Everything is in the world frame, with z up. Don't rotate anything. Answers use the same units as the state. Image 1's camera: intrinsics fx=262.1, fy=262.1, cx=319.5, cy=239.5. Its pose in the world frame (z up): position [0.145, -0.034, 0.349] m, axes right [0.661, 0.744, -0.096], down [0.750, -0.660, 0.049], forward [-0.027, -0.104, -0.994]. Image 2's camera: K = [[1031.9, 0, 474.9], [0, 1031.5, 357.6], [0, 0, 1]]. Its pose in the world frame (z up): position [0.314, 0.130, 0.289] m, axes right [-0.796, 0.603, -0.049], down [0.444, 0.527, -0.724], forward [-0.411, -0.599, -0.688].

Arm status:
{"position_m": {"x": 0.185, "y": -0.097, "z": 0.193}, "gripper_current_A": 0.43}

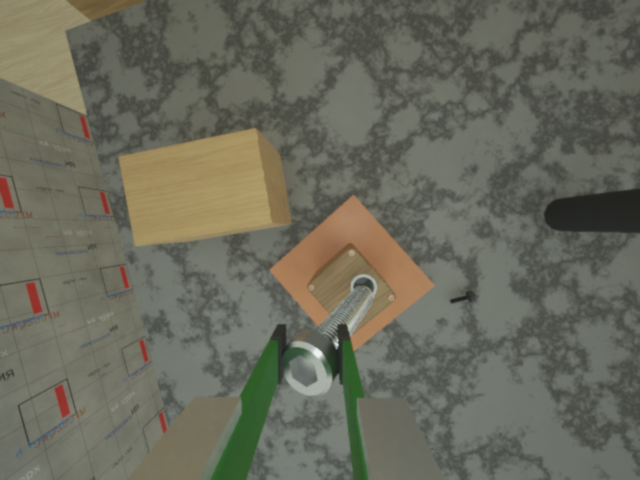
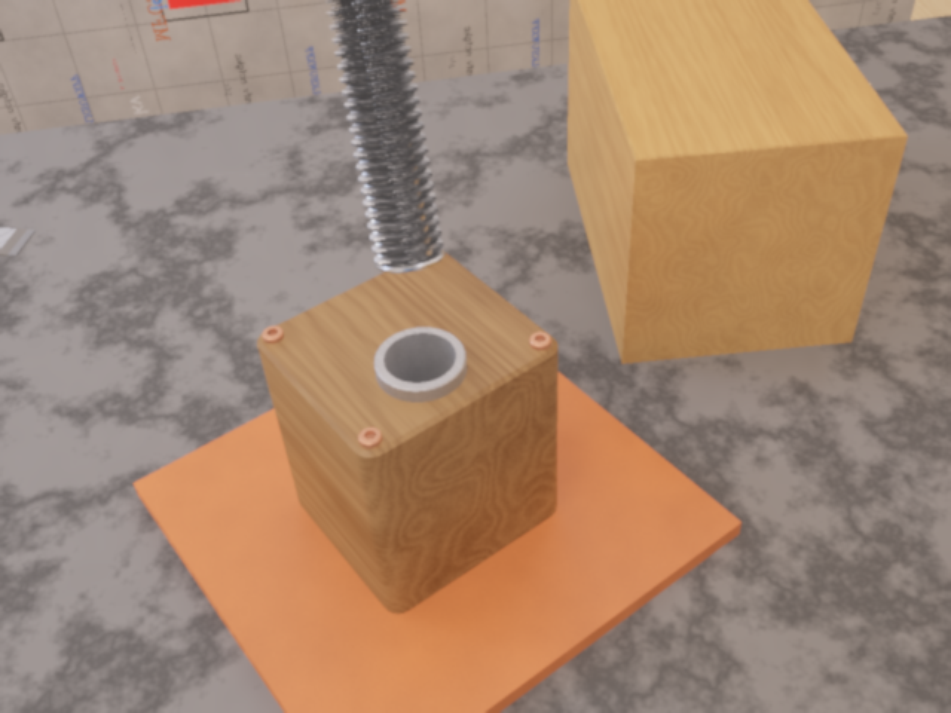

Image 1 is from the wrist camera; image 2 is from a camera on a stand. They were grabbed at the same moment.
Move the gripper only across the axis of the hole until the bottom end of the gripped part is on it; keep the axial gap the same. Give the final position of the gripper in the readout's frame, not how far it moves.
{"x": 0.187, "y": -0.095, "z": 0.193}
